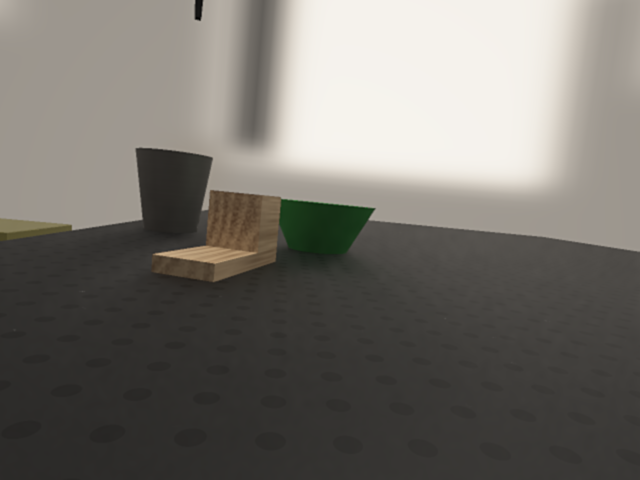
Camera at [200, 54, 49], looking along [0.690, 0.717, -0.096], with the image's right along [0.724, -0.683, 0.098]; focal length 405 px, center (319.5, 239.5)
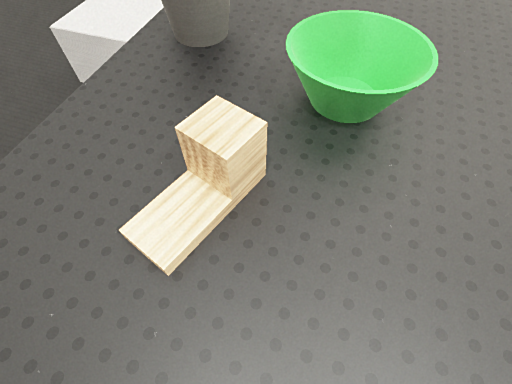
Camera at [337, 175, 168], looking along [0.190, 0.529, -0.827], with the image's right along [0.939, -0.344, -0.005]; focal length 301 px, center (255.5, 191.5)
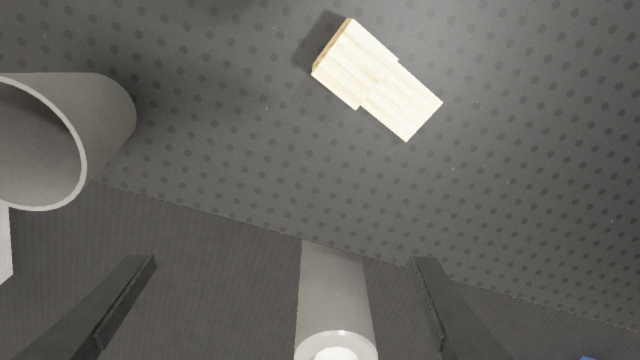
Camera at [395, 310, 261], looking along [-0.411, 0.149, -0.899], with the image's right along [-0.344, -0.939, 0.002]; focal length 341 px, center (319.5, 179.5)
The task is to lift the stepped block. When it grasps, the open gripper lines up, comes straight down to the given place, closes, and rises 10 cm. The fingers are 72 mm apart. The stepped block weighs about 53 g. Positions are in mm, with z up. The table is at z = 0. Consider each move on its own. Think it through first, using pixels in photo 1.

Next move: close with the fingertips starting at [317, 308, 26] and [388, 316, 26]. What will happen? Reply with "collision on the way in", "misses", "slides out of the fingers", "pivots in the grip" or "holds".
Open fingertips: [180, 221] and [262, 223]
Their height above the table: 26 mm
Way in: clear.
The fingers overlap it by 22 mm from their tips.
They meet a corner or a slope.
That's too steep for friction to hold.
Answer: slides out of the fingers

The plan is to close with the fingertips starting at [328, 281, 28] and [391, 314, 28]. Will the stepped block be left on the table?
Open fingertips: [216, 223] and [267, 221]
Their height above the table: 28 mm
Way in: clear.
The fingers overlap it by 20 mm from their tips.
Width at the pads: 34 mm
Once gripped, the pads press on it head-on.
Weight: about 53 g
Center of mass: [236, 235], 13 mm horizontally from the middle of where it's gripped
The pads can hold that.
Answer: No.

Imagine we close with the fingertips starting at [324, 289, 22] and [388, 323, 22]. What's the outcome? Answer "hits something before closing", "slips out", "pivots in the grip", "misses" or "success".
Open fingertips: [204, 231] and [256, 228]
Their height above the table: 22 mm
Way in: clear.
The fingers overlap it by 27 mm from their tips.
Width at the pads: 34 mm
Once gripped, the pads press on it head-on.
Weight: about 53 g
Center of mass: [236, 235], 13 mm horizontally from the middle of where it's gripped
The pads can hold that.
Answer: success

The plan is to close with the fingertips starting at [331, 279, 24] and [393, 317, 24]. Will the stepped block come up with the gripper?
Open fingertips: [222, 231] and [266, 226]
Their height above the table: 24 mm
Way in: clear.
The fingers overlap it by 25 mm from their tips.
Width at the pads: 34 mm
Once gripped, the pads press on it head-on.
Weight: about 53 g
Center of mass: [236, 235], 12 mm horizontally from the middle of where it's gripped
The pads can hold that.
Answer: Yes

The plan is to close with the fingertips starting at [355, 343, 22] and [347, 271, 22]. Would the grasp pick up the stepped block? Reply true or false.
Open fingertips: [207, 224] and [249, 236]
Their height above the table: 22 mm
Way in: clear.
The fingers overlap it by 27 mm from their tips.
They only catch its edge, so the first finger pushes it aside.
Answer: false

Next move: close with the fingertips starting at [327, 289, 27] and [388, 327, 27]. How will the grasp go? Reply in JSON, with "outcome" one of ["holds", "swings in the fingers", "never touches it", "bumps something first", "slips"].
Open fingertips: [208, 223] and [254, 221]
Their height above the table: 27 mm
Way in: clear.
The fingers overlap it by 21 mm from their tips.
Width at the pads: 34 mm
Once gripped, the pads press on it head-on.
Weight: about 53 g
Center of mass: [236, 235], 14 mm horizontally from the middle of where it's gripped
The pads can hold that.
Answer: {"outcome": "holds"}

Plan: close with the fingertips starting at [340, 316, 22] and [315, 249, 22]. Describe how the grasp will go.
Open fingertips: [206, 226] and [223, 239]
Their height above the table: 22 mm
Way in: clear.
The fingers overlap it by 26 mm from their tips.
They only catch its edge, so the first finger pushes it aside.
Answer: A finger catches its edge, and pushes it aside.
